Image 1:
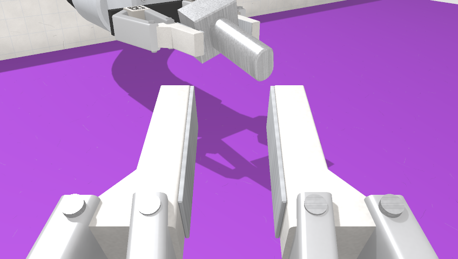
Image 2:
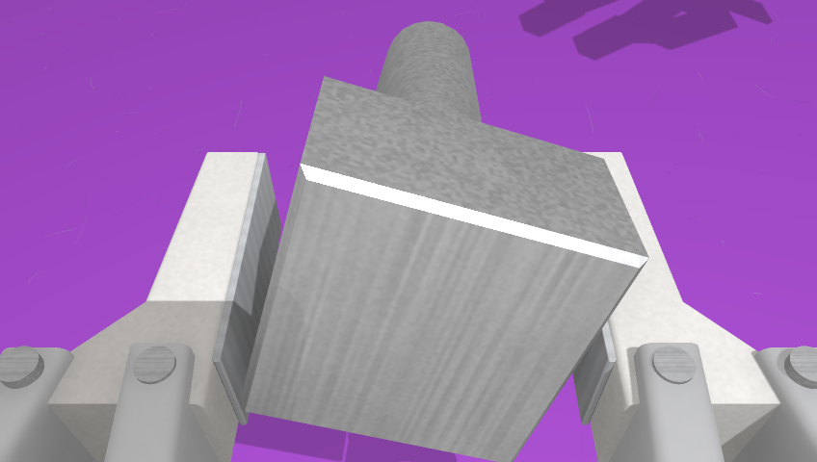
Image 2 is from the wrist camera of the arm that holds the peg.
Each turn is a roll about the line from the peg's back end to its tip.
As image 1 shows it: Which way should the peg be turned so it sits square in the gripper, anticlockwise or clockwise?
Clockwise
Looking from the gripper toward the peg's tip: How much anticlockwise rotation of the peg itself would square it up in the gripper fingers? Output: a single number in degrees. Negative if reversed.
+17.8
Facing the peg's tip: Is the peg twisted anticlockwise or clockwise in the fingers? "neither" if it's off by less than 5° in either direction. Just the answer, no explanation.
Anticlockwise
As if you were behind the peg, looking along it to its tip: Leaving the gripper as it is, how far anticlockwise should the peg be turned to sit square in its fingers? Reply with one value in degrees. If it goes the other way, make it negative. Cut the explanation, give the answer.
+17.8
